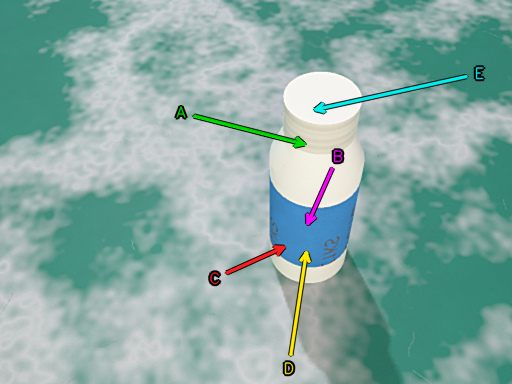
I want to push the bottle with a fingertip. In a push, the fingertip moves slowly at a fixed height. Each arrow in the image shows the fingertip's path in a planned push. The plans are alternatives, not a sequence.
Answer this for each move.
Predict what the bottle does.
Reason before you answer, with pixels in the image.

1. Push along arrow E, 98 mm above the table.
Center of mass: [313, 193]
Path: [466, 76] to [315, 109]
The push is 98 mm up, and the edge of the base is 19 mm past the center of mass.
Tipping takes table friction over about 0.2, and most tables have more.
Answer: It starts to tip over.

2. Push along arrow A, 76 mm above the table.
Center of mass: [313, 193]
Path: [194, 116] to [303, 144]
The push is 76 mm up, and the edge of the base is 19 mm past the center of mass.
Tipping takes table friction over about 0.2, and most tables have more.
Answer: It starts to tip over.
